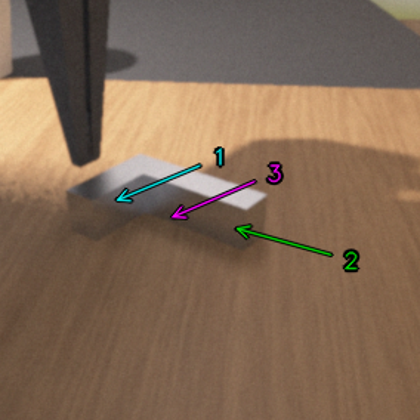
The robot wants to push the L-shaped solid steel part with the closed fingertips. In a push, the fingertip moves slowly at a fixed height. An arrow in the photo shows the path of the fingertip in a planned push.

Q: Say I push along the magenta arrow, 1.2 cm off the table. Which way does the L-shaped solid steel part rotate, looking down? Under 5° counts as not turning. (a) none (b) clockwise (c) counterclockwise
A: b
